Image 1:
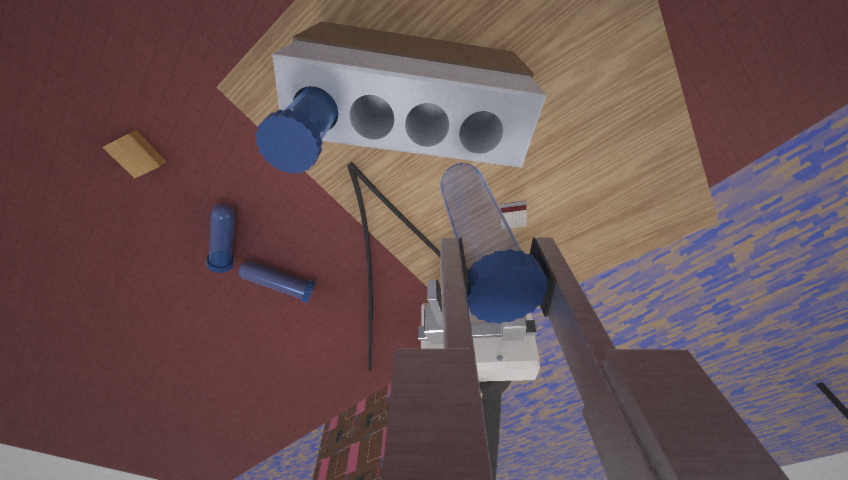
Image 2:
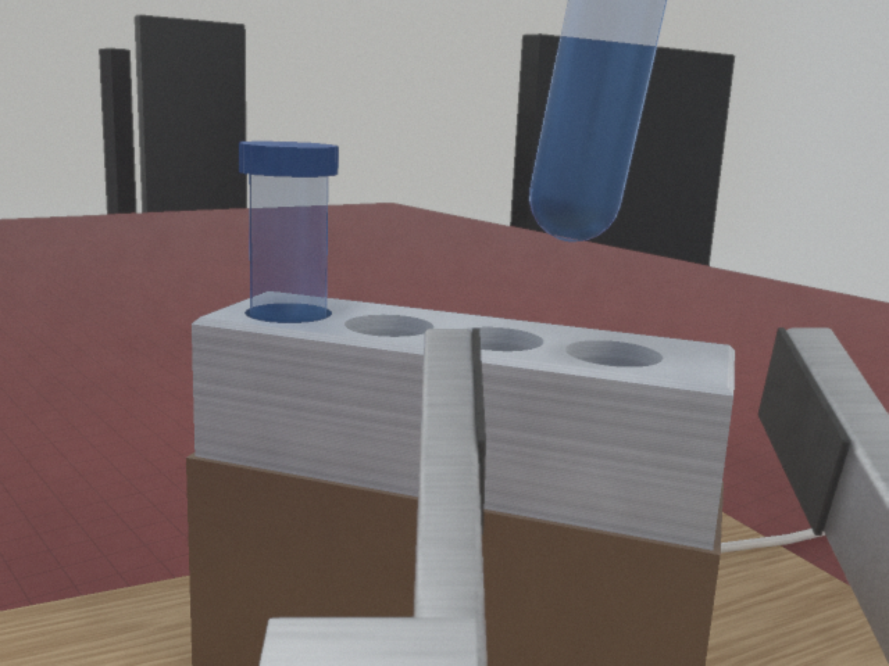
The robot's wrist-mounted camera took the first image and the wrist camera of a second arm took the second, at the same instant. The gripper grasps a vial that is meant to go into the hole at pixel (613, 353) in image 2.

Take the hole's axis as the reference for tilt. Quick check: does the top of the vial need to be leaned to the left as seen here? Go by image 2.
Yes.
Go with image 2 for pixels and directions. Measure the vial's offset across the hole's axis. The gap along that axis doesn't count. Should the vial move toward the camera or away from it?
away
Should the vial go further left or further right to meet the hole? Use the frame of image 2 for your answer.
right
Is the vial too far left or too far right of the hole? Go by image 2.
left
